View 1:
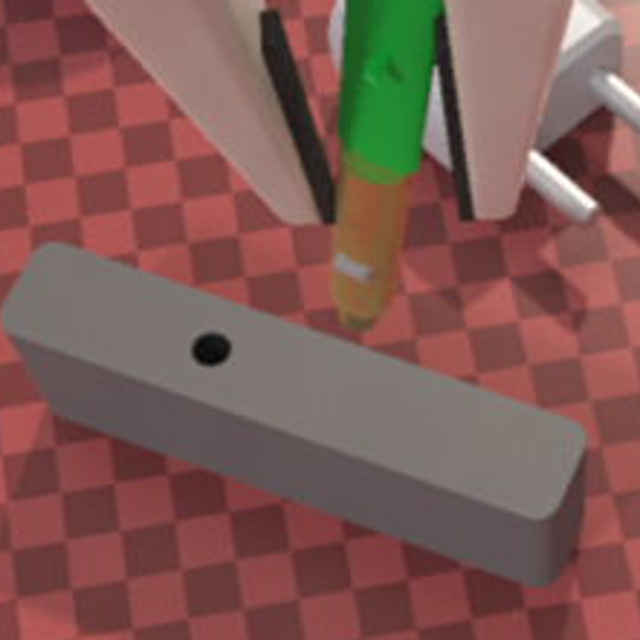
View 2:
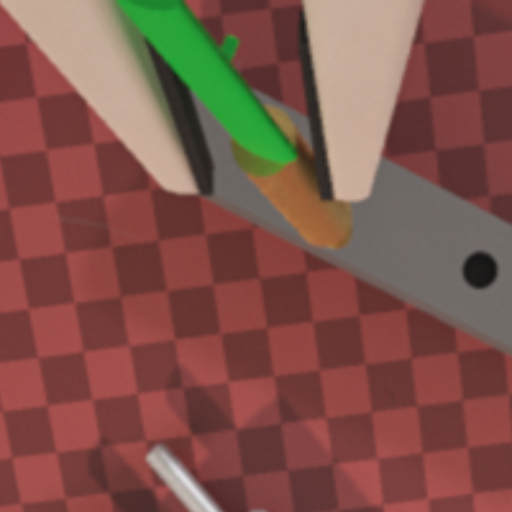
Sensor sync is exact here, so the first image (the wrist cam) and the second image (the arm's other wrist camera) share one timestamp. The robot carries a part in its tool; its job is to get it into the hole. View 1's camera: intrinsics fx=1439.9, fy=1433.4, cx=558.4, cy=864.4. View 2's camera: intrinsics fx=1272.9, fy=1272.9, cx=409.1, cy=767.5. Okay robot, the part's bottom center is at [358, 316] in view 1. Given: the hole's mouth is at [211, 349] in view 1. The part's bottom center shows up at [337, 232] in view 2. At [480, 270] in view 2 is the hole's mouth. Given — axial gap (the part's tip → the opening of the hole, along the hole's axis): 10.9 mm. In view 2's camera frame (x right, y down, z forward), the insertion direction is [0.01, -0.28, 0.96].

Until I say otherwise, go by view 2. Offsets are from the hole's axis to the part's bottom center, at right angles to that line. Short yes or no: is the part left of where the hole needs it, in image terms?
Yes
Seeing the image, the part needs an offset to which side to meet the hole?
The right
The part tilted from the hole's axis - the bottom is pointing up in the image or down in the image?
down
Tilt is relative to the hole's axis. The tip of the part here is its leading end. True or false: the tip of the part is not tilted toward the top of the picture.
True
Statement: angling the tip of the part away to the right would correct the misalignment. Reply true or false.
false
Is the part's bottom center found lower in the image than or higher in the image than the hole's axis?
higher
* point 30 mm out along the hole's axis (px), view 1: [152, 195]
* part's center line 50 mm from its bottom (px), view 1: [387, 67]
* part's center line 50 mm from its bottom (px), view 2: [227, 96]
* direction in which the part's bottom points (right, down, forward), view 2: [0.19, -0.11, 0.98]
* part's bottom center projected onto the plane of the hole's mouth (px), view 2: [341, 241]
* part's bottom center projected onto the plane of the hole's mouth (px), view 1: [369, 365]
